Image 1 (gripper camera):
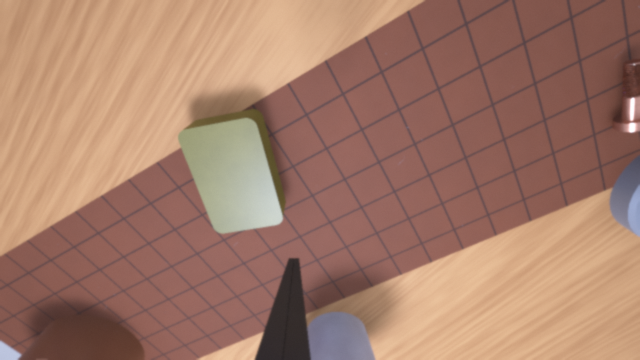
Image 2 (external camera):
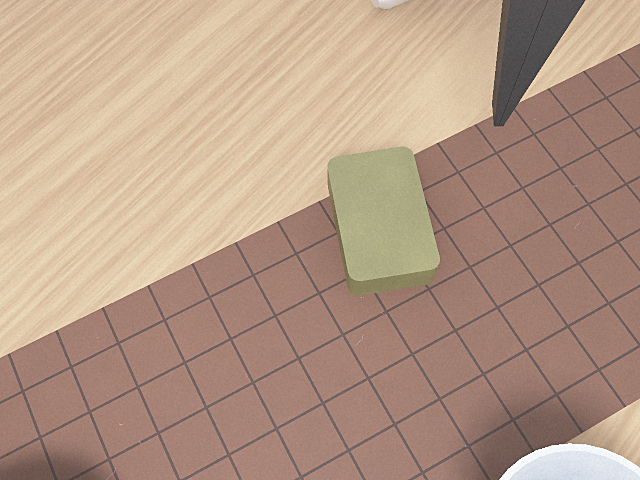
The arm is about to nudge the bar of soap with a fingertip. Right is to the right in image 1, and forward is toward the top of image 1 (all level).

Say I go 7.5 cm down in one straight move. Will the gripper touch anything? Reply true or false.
false
